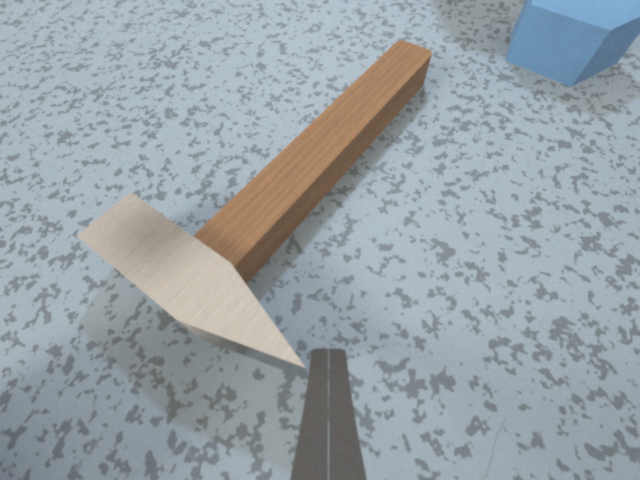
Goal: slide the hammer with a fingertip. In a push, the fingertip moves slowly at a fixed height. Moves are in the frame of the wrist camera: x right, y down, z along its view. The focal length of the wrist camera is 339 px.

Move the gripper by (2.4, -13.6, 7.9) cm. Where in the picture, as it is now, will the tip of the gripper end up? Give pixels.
(365, 81)

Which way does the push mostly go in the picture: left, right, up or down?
up

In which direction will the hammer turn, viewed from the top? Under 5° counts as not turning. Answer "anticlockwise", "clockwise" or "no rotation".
anticlockwise
